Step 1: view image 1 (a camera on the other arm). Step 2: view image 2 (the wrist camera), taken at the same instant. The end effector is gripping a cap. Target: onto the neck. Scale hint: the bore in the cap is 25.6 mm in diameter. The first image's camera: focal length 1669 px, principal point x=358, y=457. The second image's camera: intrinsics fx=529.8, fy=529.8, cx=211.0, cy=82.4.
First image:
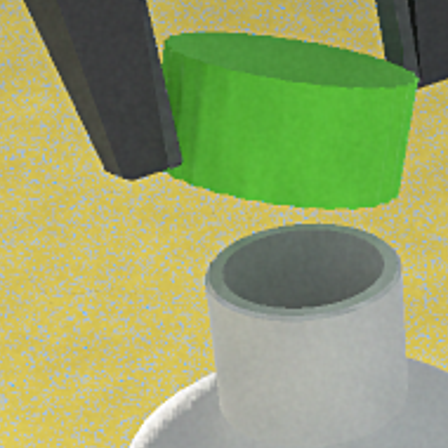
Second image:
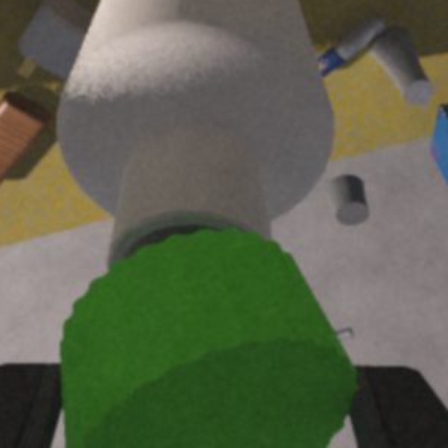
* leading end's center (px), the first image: x=276, y=174
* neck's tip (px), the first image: x=303, y=267
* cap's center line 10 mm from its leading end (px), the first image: x=287, y=93
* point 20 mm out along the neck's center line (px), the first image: x=290, y=117
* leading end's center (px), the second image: x=188, y=322
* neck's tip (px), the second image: x=191, y=272
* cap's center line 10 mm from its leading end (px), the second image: x=211, y=401
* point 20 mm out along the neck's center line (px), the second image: x=185, y=420
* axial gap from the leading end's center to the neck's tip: 11 mm
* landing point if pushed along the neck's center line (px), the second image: x=191, y=250
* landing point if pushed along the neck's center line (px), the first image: x=283, y=253

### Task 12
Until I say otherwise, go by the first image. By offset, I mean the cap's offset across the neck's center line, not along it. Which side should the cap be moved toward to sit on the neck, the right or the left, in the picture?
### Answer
right

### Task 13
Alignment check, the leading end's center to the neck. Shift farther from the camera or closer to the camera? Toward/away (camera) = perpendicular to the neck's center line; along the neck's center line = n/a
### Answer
closer

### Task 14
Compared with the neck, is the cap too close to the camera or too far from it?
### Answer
Too far

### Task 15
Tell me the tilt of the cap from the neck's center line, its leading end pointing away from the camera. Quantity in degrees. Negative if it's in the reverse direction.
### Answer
-12
